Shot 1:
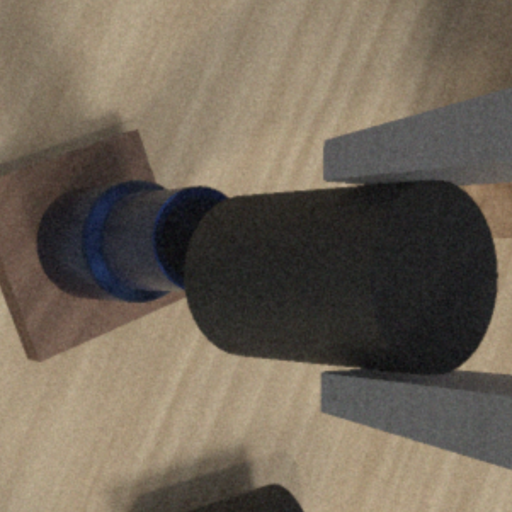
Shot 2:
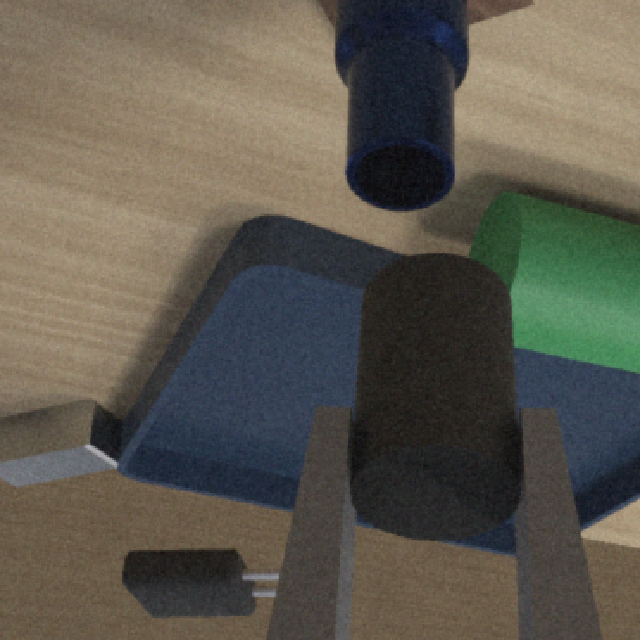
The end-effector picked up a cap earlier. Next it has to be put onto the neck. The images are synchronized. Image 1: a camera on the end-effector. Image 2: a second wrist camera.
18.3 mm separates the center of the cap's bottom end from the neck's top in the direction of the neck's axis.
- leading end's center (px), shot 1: [247, 275]
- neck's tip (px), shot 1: [201, 239]
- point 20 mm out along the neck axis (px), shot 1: [278, 236]
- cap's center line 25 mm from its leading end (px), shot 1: [403, 277]
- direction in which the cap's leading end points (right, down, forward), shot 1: [-0.64, -0.02, 0.77]
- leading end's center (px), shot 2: [436, 307]
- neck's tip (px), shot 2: [400, 177]
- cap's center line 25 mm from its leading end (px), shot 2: [435, 464]
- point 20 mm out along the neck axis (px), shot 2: [398, 303]
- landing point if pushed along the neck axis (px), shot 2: [436, 193]
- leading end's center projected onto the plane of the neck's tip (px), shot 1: [179, 273]

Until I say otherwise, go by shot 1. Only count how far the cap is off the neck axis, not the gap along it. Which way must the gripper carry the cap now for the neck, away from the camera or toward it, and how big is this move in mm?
Away from the camera, 3 mm.

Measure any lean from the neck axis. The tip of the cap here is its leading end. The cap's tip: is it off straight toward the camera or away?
Toward, by 10°.

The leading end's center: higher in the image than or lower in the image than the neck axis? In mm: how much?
lower, 5 mm
